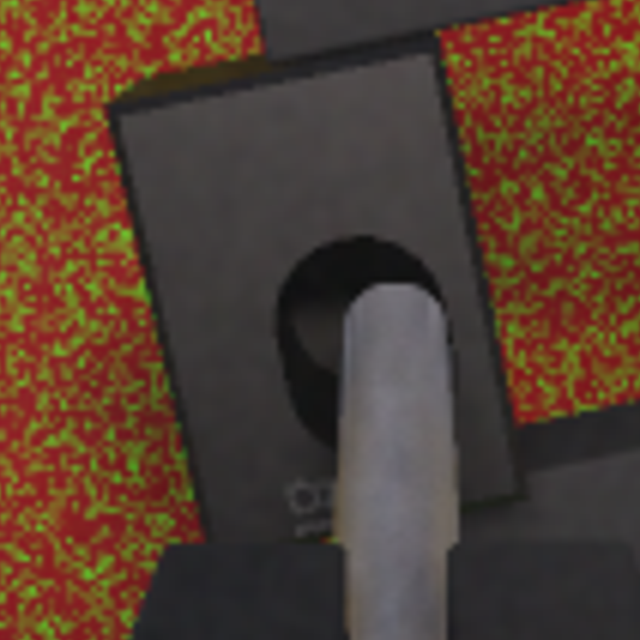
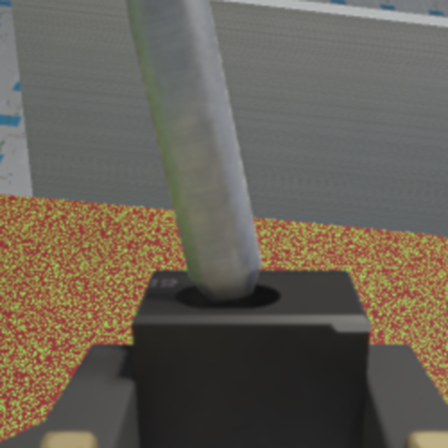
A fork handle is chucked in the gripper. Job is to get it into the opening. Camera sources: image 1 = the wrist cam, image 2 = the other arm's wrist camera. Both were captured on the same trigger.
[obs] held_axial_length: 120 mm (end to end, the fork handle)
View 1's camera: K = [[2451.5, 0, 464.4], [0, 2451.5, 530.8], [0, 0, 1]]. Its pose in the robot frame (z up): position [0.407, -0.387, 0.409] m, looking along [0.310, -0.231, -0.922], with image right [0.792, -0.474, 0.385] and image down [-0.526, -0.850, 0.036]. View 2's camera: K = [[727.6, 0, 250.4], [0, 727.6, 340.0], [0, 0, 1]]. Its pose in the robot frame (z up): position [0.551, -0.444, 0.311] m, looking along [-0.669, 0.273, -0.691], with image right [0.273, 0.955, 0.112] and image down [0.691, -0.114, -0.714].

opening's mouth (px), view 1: [366, 348]
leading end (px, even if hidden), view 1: [395, 338]
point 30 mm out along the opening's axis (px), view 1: [373, 424]
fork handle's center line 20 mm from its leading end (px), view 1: [396, 443]
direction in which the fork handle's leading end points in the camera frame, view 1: [-0.03, -0.43, 0.90]
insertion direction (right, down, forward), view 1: [-0.06, -0.23, 0.97]
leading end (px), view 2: [230, 295]
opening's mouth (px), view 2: [228, 295]
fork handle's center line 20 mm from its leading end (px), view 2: [203, 168]
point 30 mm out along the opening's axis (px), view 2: [225, 100]
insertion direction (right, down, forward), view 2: [0.00, 0.92, 0.39]
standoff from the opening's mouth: 1 mm
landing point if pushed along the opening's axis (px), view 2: [230, 300]
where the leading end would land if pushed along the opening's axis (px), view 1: [395, 336]

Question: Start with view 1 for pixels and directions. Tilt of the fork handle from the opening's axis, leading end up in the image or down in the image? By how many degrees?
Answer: 12° up

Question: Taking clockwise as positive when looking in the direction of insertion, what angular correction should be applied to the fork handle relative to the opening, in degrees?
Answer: -11°

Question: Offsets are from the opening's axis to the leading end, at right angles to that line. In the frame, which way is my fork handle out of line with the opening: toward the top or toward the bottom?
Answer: top

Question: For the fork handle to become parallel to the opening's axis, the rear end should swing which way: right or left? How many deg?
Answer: 1° right

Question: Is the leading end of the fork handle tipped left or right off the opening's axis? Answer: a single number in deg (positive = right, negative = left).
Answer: 1

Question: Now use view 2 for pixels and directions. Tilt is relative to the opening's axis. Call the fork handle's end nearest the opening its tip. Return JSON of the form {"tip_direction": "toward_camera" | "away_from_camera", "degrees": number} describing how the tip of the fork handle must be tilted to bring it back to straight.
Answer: {"tip_direction": "away_from_camera", "degrees": 4}

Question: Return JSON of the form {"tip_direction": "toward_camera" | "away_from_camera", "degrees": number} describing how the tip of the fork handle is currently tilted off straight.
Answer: {"tip_direction": "toward_camera", "degrees": 4}

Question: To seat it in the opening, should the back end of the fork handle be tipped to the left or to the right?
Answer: right
